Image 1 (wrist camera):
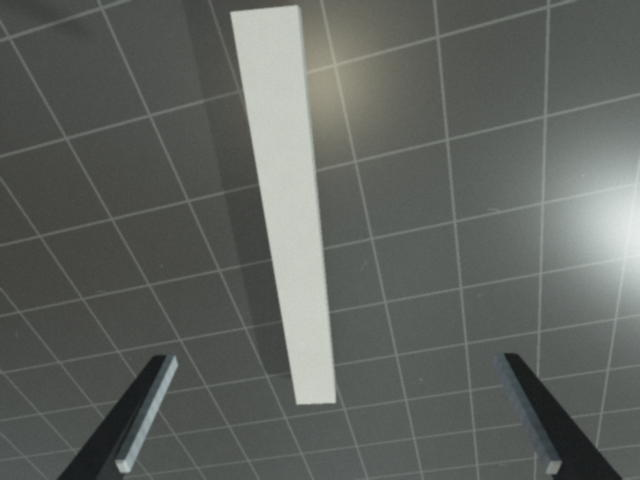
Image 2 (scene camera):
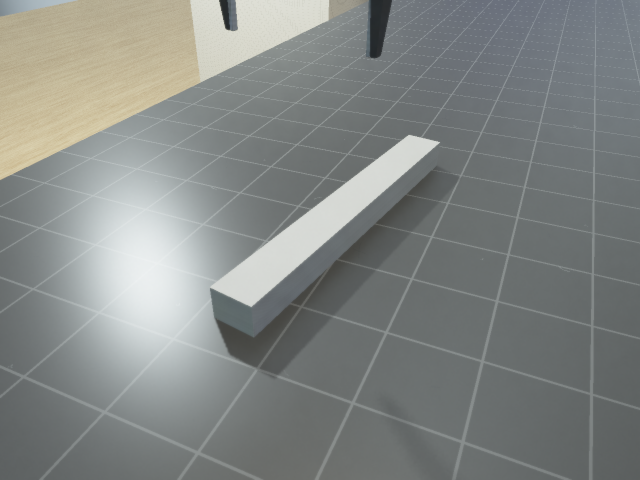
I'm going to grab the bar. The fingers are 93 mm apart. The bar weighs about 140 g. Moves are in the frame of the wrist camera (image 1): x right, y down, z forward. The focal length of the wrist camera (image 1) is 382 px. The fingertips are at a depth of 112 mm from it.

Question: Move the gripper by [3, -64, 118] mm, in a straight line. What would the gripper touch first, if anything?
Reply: The table

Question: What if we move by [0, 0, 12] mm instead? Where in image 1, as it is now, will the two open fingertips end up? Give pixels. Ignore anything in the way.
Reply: [190, 347] and [475, 346]

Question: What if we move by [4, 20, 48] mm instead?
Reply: [228, 370] and [449, 369]

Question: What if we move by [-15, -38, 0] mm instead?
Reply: [125, 233] and [439, 228]

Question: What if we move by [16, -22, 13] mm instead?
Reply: [241, 281] and [524, 277]

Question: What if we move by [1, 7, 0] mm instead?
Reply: [180, 382] and [496, 381]

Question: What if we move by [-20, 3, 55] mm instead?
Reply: [178, 326] and [389, 324]

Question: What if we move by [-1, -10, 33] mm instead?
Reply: [207, 305] and [450, 303]

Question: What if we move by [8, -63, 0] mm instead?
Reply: [204, 147] and [521, 140]
